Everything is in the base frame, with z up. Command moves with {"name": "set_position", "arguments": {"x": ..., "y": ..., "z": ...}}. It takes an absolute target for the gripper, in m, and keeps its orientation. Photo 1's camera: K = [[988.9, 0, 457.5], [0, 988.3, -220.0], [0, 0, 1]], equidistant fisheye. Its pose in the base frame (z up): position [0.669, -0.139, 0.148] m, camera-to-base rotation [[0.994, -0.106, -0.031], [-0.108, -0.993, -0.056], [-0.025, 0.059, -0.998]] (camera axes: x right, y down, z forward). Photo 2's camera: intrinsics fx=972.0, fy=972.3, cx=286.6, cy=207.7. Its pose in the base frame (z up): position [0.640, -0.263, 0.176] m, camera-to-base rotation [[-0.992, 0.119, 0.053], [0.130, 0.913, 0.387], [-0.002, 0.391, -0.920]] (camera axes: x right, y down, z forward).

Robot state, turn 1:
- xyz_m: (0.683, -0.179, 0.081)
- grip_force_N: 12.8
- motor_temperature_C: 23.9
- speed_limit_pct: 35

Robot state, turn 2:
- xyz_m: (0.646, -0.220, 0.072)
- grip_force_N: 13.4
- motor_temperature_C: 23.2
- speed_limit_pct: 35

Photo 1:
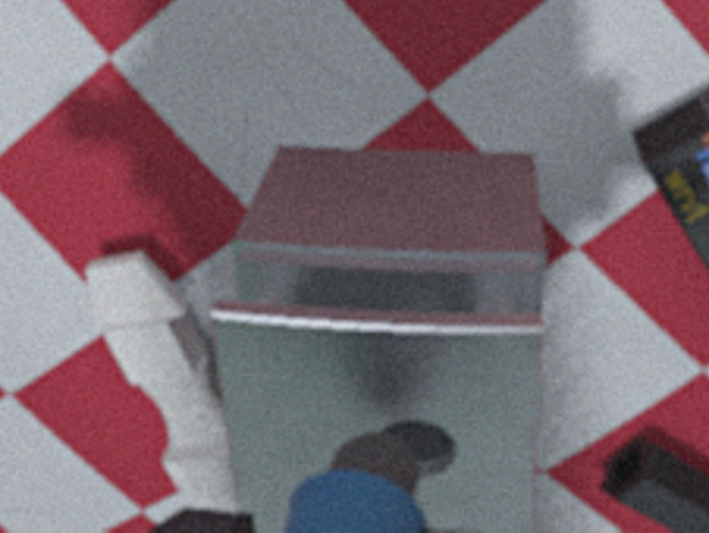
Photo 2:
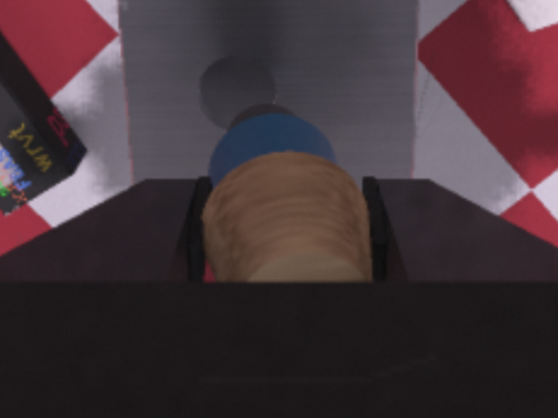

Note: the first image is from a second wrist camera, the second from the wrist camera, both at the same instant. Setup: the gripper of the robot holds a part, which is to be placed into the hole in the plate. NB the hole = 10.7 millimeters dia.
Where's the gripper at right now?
(0.646, -0.220, 0.072)
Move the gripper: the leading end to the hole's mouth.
{"name": "set_position", "arguments": {"x": 0.649, "y": -0.224, "z": 0.067}}
